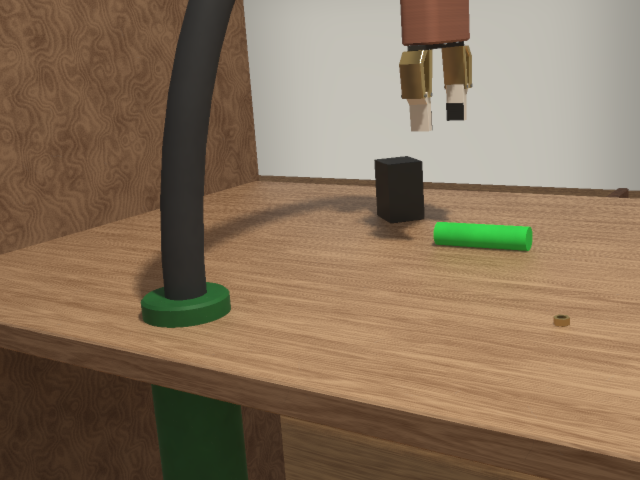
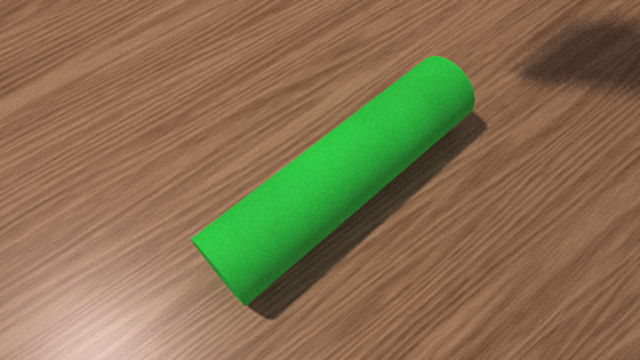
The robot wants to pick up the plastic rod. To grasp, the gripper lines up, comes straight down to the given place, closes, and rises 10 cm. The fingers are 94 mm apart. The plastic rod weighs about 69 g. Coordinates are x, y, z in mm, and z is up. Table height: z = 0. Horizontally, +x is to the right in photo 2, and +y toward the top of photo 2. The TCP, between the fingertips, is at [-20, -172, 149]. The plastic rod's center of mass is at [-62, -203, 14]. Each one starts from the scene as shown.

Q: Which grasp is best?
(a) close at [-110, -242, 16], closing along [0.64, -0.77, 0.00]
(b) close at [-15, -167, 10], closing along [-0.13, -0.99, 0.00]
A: (a)

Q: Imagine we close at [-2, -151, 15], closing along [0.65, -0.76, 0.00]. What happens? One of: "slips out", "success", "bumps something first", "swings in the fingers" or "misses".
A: misses

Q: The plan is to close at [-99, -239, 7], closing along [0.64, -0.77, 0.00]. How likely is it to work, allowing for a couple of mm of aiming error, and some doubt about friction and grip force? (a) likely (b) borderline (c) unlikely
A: a

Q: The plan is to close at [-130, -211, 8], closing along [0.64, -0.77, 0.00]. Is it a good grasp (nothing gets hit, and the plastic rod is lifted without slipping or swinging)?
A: No.

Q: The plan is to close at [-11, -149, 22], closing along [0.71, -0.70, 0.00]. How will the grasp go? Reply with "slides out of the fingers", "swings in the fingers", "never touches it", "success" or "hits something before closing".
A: never touches it

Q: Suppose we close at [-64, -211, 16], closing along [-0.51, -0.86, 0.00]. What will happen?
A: A finger hits the plastic rod on the way in.

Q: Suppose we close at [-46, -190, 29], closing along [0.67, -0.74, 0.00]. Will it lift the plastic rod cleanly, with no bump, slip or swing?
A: No.

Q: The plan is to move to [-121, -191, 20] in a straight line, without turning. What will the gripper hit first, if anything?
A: The plastic rod

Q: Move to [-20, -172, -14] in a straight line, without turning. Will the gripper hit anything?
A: Yes
